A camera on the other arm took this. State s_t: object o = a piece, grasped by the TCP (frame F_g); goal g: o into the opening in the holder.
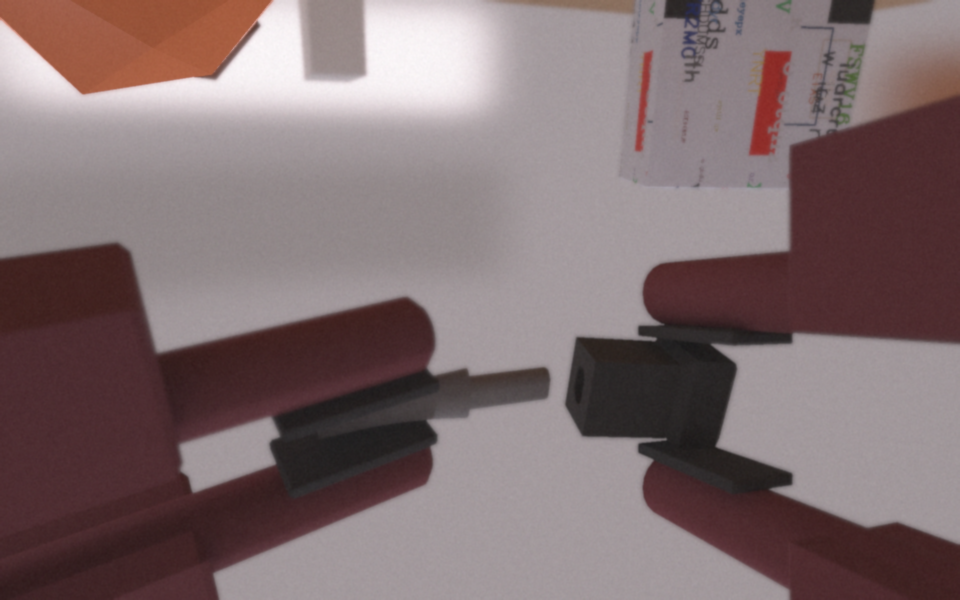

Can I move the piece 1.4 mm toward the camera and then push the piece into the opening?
Not yet. That move goes the wrong way. Tilt the piece's back end 9° up in the image and 5° away from the camera, pivoting on its tip. Twist it 10° counterclockwise, as seen from its back end. Move the piece 1.4 mm away from the camera. Then push it straight in.
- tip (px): (546, 382)
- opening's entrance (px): (578, 385)
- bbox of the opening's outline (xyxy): [573, 366, 584, 403]
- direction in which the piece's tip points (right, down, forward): [0.96, -0.08, 0.27]
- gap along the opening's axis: 6.0 mm
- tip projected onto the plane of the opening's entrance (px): (581, 384)
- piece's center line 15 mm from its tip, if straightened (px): (453, 379)
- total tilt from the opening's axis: 10°
